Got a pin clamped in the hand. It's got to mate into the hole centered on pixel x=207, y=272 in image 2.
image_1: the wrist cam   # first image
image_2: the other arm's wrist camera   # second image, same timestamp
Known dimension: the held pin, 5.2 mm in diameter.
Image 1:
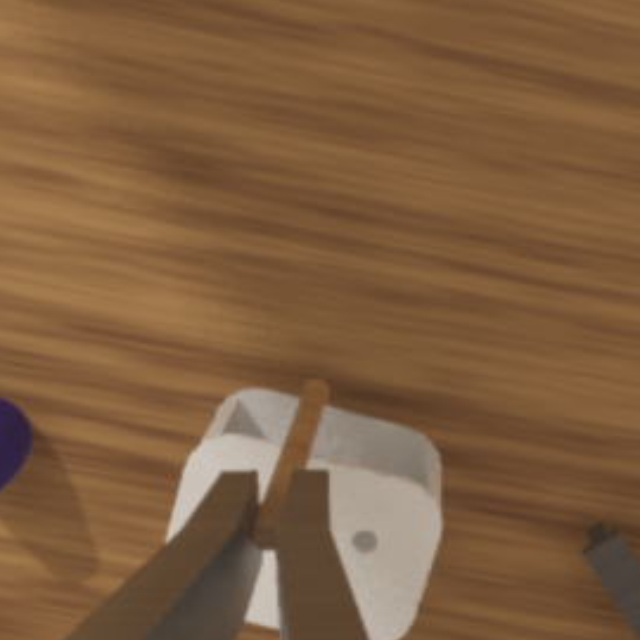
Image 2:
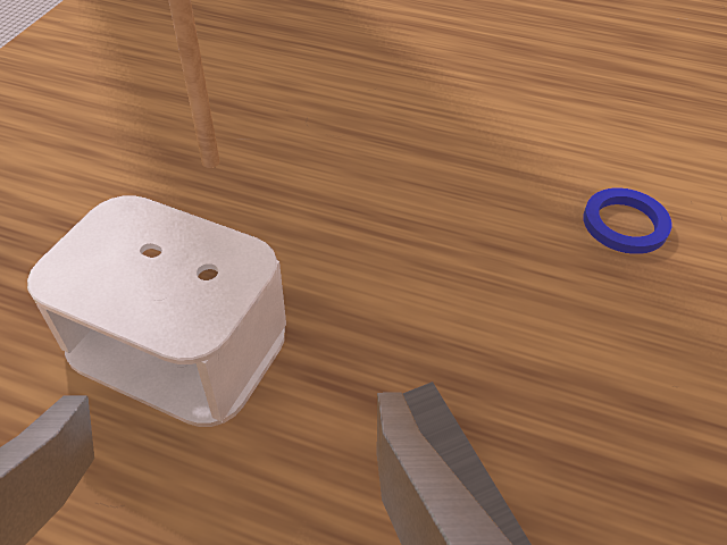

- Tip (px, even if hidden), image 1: [316, 389]
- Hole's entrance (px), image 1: [365, 542]
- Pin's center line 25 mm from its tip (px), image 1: [302, 432]
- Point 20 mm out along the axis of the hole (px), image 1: [359, 588]
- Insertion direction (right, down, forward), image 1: [-0.02, -0.22, 0.97]
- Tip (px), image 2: [211, 163]
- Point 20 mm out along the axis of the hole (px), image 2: [194, 217]
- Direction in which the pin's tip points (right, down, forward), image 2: [-0.01, 0.66, 0.75]
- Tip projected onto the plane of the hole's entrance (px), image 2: [213, 174]
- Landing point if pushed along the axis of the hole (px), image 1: [318, 383]

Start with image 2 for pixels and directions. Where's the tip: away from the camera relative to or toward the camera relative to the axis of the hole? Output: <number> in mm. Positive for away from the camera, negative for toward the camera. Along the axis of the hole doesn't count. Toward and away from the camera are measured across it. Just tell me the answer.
37.9

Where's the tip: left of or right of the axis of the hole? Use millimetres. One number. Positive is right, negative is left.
7.1

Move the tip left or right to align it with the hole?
Left

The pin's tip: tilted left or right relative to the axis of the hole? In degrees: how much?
0.0 deg

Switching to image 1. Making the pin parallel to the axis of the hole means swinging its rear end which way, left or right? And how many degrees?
0.0 deg

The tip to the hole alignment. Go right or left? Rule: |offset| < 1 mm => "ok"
Right

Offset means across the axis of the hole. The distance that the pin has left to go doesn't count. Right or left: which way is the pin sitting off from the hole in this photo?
left

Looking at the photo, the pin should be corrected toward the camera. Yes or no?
No

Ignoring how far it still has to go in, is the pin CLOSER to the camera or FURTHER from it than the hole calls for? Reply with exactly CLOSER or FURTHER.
CLOSER
